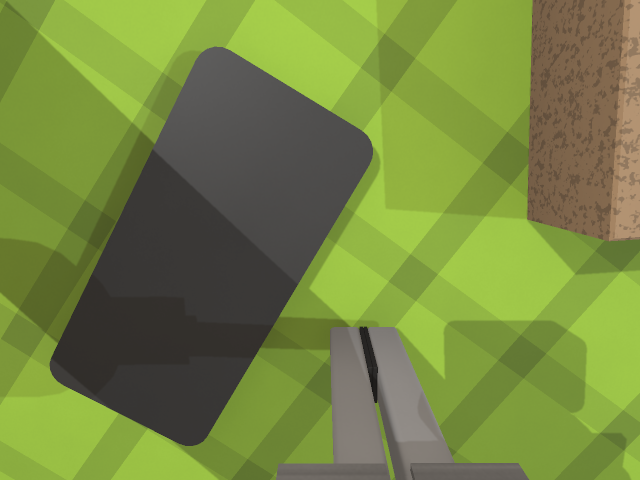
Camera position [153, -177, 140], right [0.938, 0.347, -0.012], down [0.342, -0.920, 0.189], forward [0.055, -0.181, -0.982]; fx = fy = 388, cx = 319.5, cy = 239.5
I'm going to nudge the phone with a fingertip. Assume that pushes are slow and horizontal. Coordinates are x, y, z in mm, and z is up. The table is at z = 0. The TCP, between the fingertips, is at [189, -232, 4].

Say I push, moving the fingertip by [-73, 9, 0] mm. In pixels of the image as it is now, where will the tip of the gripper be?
[184, 252]

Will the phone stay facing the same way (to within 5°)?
Yes.
